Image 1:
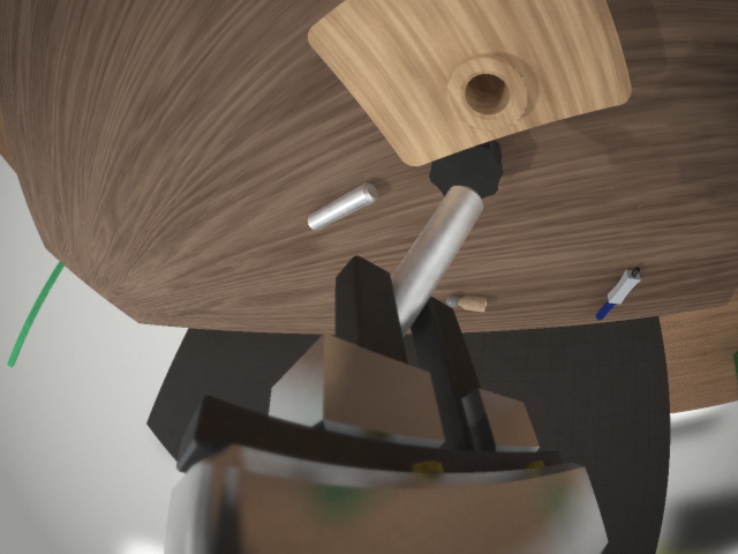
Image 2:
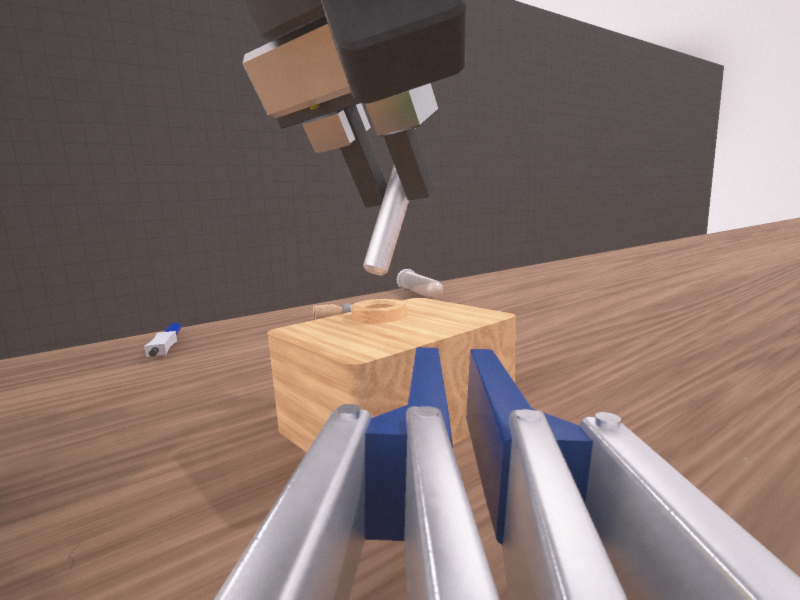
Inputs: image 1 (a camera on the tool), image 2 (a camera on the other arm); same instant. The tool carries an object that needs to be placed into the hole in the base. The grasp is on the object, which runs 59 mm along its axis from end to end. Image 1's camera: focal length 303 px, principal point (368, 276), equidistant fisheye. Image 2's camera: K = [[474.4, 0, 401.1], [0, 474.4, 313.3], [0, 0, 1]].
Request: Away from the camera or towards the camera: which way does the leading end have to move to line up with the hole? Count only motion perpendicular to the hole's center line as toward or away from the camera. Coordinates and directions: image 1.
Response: towards

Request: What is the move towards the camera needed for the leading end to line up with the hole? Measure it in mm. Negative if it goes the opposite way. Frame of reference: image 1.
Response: 32
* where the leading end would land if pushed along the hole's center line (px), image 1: (469, 178)
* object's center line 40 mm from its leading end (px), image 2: (396, 199)

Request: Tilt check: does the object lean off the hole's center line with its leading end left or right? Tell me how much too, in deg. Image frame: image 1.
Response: right, 24 degrees

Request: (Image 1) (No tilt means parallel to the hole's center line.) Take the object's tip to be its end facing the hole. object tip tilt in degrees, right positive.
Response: 24
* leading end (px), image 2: (374, 272)
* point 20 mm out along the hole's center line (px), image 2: (375, 259)

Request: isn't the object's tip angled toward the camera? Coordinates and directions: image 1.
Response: yes

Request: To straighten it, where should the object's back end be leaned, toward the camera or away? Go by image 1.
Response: It should be leaned toward the camera.
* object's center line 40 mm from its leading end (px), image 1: (405, 293)
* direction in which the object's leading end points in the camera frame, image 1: [0.56, -0.81, 0.16]
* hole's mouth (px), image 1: (487, 96)
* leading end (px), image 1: (468, 195)
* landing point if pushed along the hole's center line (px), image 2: (375, 291)
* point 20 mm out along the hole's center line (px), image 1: (491, 124)
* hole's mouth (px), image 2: (378, 304)

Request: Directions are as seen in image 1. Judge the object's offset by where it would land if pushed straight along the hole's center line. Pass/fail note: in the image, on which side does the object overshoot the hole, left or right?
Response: Left

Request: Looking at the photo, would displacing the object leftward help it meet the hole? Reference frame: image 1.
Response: No
